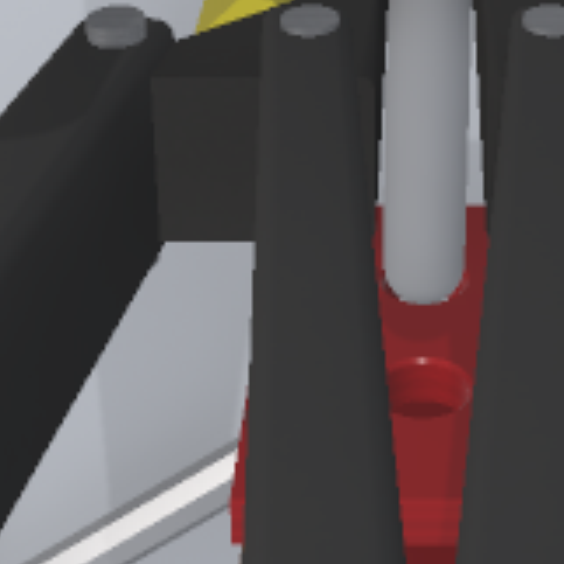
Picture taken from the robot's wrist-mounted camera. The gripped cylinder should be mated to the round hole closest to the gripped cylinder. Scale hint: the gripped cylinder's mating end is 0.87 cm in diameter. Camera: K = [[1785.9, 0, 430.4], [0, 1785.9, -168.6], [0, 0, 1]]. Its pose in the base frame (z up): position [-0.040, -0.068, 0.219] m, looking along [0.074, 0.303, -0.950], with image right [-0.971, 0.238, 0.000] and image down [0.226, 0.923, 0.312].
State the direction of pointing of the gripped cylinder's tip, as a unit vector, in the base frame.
[0.26, 0.97, 0.02]
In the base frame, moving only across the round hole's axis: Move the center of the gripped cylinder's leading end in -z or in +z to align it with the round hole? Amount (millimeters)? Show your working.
Move right ≈ 0.0 mm, along [-0.97, 0.24, -0.01]
Move away from the camera ≈ -2.9 mm, along [0.00, 0.00, -1.00]
z: 0.0 × -0.01 + -2.9 × -1.0 = 2.9 mm
Answer: +z, 2.9 mm
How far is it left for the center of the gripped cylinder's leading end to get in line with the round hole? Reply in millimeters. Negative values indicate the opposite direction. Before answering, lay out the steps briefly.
Tip at [423, 297], round hole at [422, 386]
Gap along the axis ≈ 9.2 mm
Pushed straight in, it lands at [423, 370]
Its miss has a component of 0.5 px right
Scale that way ≈ 9.22 px/mm
Offset = 0.5 / 9.22 = 0.1 mm
Answer: 0.1
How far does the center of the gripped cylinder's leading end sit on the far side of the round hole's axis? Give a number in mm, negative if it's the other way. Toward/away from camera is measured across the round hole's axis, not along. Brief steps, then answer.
Tip at [423, 297], round hole at [422, 386]
Gap along the axis ≈ 9.2 mm
Pushed straight in, it lands at [423, 370]
Its miss has a component of 16.0 px away from the camera
Scale that way ≈ 5.55 px/mm
Offset = 16.0 / 5.55 = 2.9 mm
Answer: 2.9
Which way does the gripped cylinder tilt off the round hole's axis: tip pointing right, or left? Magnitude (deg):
left, 1°
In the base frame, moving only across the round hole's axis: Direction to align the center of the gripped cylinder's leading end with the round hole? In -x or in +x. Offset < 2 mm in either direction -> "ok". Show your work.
Move right ≈ 0.0 mm, along [-0.97, 0.24, -0.01]
Move away from the camera ≈ -2.9 mm, along [0.00, 0.00, -1.00]
x: 0.0 × -0.97 + -2.9 × 0.0 = 0.0 mm
Answer: ok
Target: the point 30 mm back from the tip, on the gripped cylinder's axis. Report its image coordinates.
[428, 40]
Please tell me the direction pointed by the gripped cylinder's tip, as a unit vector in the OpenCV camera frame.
[-0.02, 0.96, 0.29]
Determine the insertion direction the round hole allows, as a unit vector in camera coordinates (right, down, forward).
[0.00, 0.95, 0.31]
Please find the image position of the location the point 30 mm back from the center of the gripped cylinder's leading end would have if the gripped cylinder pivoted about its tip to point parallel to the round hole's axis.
[422, 43]
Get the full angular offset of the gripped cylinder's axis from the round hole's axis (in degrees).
2°
